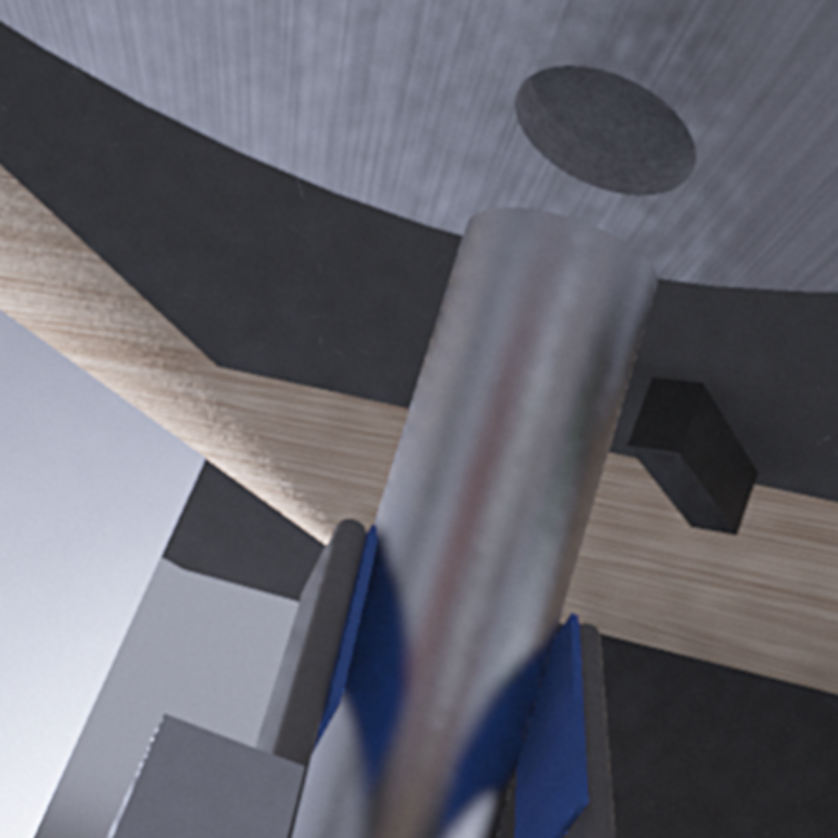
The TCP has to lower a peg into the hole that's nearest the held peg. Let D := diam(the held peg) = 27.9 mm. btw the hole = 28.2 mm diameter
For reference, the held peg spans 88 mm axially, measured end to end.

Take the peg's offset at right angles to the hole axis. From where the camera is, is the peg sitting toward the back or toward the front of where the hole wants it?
front

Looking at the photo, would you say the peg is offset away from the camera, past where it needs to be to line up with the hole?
No

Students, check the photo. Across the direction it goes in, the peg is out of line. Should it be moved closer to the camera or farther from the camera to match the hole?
Farther

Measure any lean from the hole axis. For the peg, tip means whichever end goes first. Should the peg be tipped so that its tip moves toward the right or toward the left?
Its tip should move toward the right.

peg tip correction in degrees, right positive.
5

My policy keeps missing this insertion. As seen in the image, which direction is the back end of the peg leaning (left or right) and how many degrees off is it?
Right, 5 degrees

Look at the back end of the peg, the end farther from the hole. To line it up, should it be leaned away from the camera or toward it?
Toward it

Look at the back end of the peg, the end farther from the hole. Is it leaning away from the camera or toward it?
Away

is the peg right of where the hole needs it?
yes

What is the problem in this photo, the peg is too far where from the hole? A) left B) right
B
